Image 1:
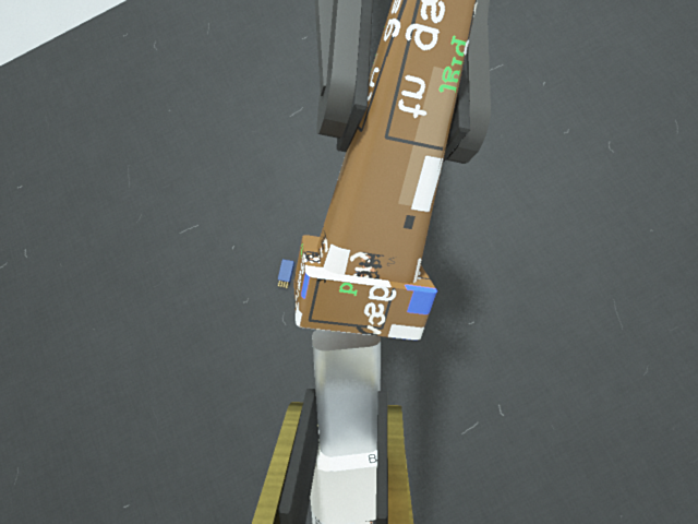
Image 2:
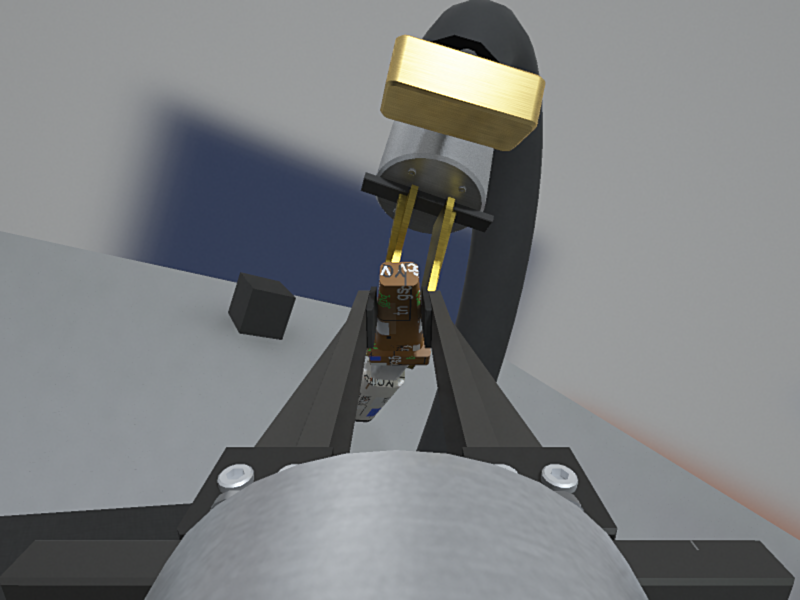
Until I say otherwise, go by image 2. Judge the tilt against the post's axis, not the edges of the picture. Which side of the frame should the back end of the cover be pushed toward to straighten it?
Right
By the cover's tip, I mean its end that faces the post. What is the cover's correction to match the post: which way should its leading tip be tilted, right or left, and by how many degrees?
Left, 14 degrees
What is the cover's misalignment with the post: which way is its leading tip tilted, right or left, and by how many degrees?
Right, 14 degrees
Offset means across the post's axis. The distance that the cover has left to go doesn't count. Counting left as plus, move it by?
-2.1 mm
